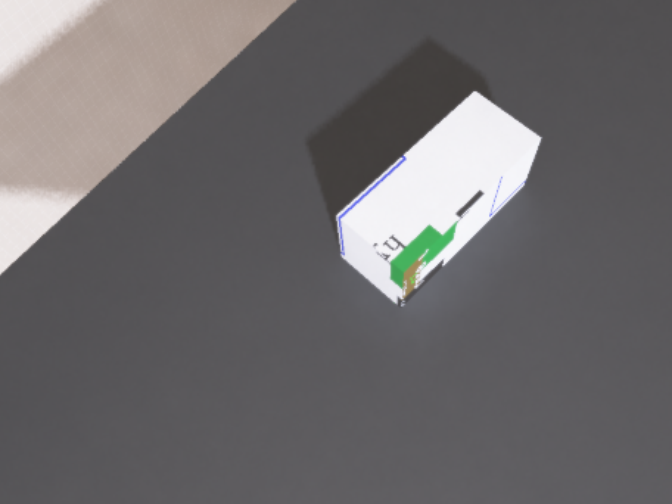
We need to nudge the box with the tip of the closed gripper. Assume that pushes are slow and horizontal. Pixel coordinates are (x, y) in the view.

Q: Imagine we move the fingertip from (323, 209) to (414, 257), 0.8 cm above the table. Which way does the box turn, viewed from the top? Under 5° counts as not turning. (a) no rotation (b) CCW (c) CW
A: b
